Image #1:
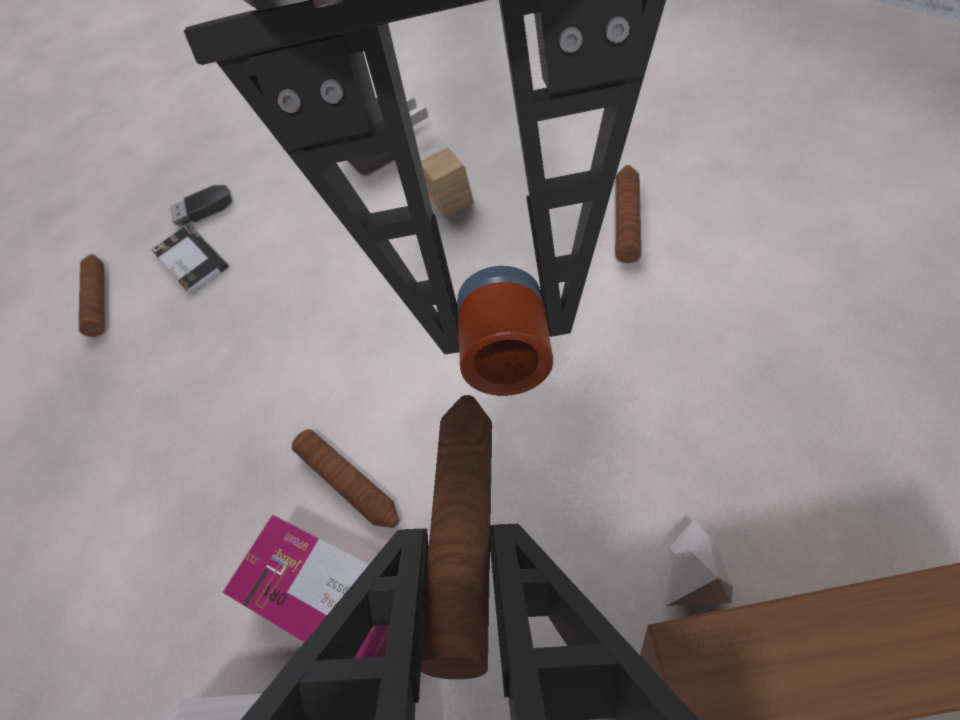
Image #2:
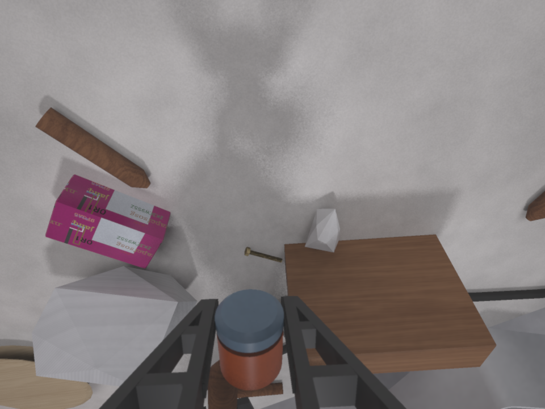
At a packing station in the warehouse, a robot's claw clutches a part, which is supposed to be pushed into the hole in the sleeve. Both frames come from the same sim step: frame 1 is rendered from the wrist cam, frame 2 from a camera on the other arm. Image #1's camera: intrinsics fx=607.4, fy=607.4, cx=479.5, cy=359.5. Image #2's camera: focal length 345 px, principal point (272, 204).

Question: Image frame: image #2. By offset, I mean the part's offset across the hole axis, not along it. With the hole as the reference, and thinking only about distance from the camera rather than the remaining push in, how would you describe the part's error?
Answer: Further from the camera than the target
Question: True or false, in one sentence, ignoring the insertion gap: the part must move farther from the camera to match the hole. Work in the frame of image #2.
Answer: False, it must not move farther from the camera.
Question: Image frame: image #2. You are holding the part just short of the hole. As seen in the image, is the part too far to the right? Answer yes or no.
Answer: No
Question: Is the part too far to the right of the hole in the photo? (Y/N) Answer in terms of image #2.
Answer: N
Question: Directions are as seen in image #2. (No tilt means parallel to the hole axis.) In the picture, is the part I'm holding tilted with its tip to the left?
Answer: No
